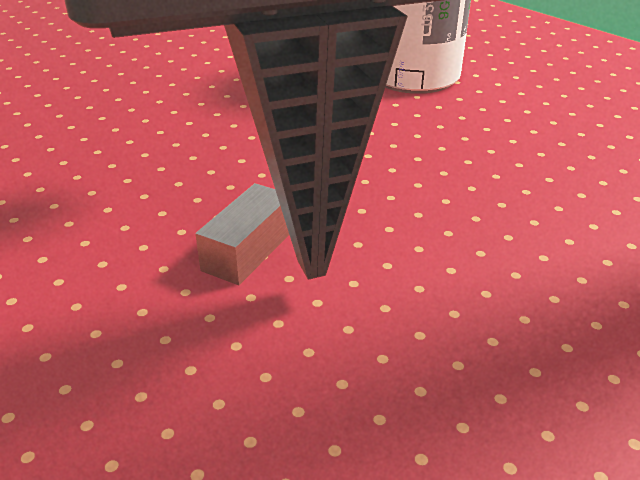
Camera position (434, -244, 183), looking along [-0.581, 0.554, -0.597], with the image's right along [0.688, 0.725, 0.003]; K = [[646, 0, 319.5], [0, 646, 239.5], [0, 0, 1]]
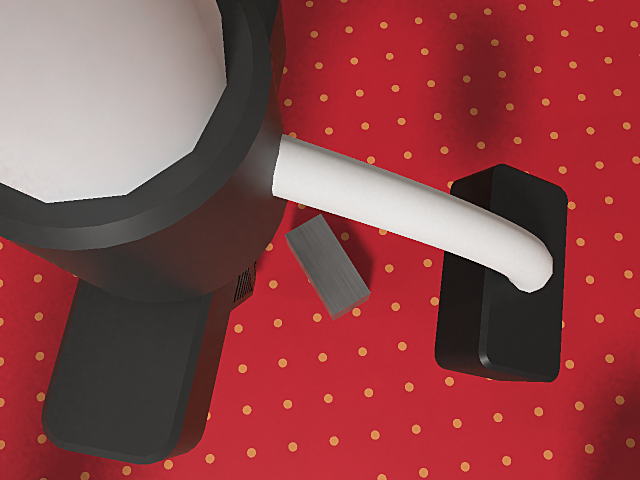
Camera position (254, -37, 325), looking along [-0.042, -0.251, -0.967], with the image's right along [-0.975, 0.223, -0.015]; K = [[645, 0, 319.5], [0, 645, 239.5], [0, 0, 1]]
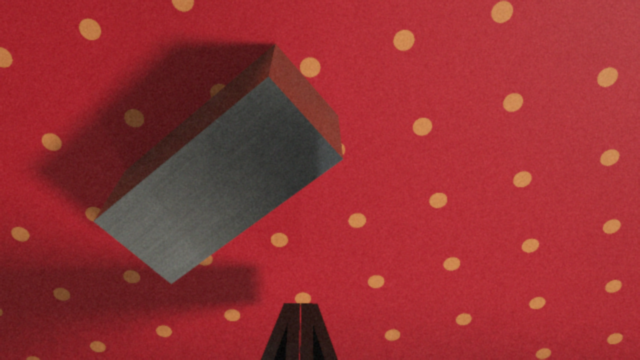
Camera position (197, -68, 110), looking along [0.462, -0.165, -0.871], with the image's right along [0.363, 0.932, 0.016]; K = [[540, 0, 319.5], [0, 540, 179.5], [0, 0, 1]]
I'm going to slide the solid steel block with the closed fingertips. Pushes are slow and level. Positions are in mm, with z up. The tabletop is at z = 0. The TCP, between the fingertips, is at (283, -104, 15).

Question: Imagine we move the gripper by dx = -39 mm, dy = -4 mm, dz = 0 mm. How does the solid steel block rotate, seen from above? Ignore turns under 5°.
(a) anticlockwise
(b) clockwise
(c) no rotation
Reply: b

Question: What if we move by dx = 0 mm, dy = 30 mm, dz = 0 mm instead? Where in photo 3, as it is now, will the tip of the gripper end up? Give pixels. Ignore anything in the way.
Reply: (422, 286)
